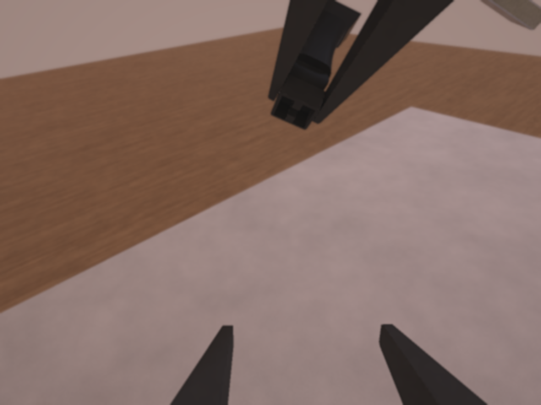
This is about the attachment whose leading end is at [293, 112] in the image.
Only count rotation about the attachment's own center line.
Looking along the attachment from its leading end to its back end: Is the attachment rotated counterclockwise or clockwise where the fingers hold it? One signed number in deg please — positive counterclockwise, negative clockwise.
5
